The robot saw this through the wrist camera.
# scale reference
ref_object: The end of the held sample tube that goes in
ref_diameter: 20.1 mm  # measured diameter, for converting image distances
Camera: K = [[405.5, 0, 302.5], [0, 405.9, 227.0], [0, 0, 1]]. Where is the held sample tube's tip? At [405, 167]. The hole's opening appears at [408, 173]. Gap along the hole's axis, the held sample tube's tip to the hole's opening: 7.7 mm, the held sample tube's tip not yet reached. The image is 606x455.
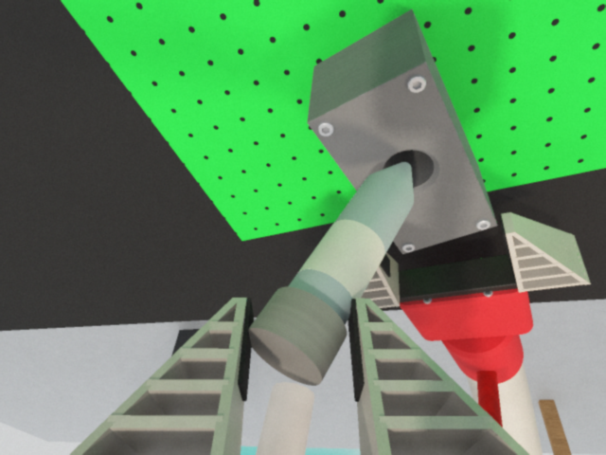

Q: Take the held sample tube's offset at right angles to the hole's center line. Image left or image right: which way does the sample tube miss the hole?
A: Image left

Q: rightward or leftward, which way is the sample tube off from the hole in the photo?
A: leftward

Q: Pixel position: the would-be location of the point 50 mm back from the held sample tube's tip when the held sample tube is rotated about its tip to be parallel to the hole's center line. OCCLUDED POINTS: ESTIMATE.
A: [419, 268]

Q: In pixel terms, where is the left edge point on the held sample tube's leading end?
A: [399, 166]

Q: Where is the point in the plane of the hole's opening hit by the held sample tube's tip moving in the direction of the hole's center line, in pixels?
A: [403, 155]

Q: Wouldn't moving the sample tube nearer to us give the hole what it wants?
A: No

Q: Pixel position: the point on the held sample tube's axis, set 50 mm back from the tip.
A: [350, 251]

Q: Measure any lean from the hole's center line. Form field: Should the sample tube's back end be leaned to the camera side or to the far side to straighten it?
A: The back end should be leaned 8.2° to the far side.

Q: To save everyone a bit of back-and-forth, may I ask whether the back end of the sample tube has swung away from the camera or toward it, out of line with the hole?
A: Toward

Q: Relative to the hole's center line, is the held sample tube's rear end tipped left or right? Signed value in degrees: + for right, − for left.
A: -24.6

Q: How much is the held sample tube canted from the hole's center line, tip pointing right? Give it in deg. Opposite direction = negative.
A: 24.6
